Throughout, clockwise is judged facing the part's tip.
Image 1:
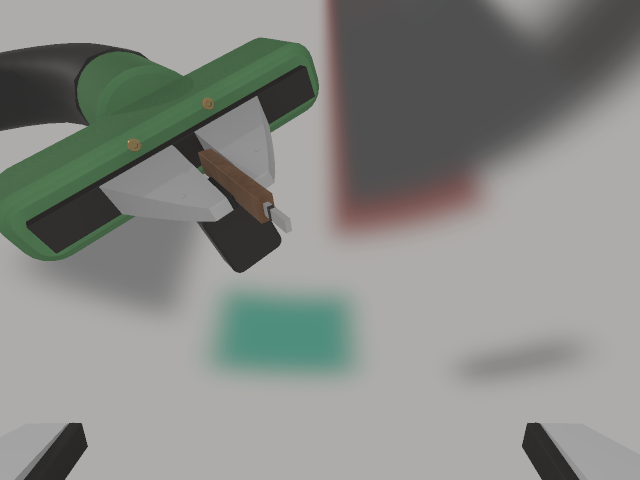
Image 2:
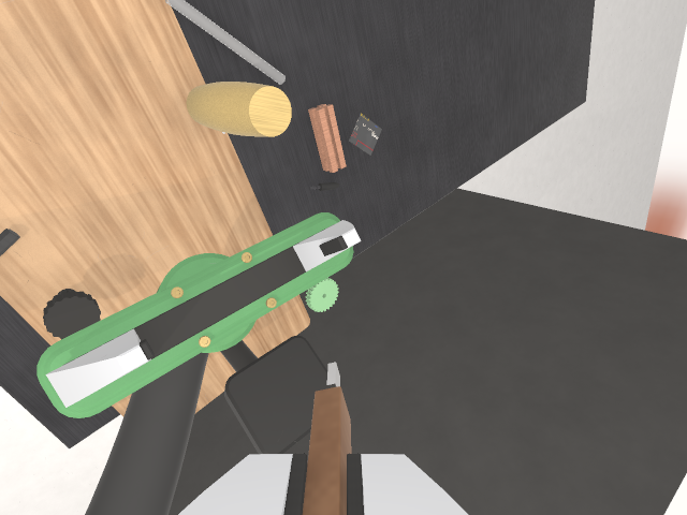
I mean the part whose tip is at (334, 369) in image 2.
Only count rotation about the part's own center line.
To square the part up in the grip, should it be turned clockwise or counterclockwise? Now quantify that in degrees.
14° counterclockwise
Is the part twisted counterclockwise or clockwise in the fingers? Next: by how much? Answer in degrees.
14° clockwise
